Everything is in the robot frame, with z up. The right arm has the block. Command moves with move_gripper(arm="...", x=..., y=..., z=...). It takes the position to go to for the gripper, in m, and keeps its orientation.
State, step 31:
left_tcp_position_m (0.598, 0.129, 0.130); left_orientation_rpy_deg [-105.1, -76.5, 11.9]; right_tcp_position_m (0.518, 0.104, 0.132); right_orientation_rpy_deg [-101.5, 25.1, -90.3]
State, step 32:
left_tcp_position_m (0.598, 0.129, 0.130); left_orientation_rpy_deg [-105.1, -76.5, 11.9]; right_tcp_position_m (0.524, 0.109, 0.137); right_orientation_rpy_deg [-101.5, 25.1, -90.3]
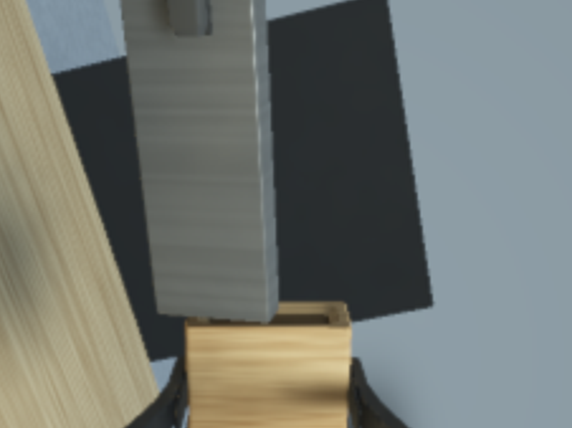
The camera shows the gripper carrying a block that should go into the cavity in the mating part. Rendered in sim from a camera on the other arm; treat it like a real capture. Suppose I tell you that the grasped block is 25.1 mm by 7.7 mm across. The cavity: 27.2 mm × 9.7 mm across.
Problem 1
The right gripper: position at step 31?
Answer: (0.518, 0.104, 0.132)

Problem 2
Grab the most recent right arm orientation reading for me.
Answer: [-101.5, 25.1, -90.3]
